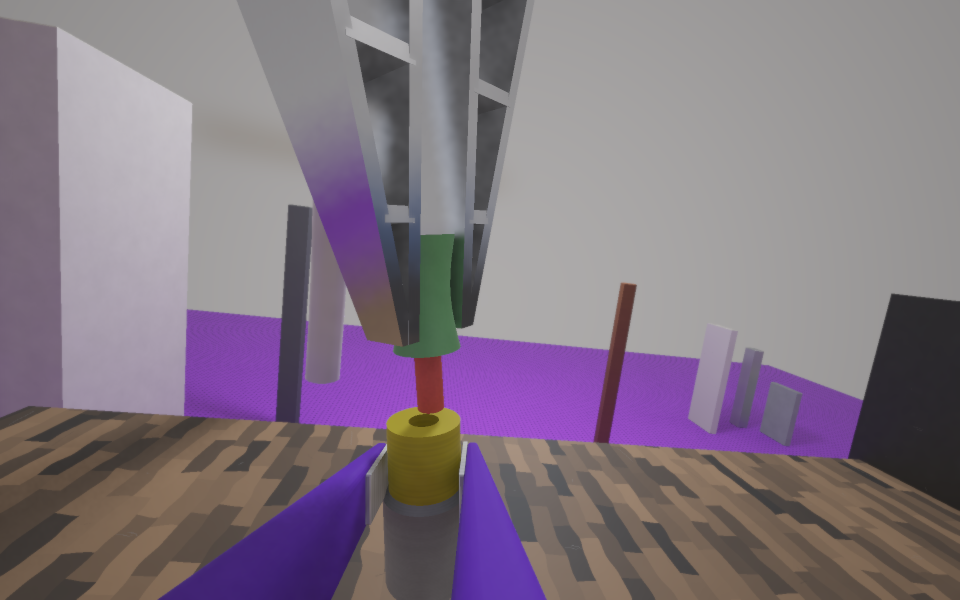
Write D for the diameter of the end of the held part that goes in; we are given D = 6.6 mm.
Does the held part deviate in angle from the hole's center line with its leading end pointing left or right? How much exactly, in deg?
2° right

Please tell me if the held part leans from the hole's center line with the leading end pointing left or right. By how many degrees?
2° right

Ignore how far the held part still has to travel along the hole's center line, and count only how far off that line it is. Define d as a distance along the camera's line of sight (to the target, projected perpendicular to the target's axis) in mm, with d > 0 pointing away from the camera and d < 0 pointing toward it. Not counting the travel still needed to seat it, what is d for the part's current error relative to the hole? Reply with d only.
1.8

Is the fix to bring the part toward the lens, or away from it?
Toward the lens, 1.8 mm.

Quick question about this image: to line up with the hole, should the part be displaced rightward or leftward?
It should be displaced leftward.

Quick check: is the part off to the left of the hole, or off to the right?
It's off to the right.
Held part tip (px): [431, 408]
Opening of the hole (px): [423, 420]
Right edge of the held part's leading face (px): [444, 407]
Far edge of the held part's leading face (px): [430, 403]
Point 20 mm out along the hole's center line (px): [422, 340]
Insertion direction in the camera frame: [0.00, 0.99, 0.13]
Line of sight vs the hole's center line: 66°
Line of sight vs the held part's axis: 67°
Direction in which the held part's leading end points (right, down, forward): [0.04, 0.99, 0.14]
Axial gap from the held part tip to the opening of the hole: 2.2 mm
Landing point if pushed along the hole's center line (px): [431, 416]
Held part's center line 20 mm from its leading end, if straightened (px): [429, 329]
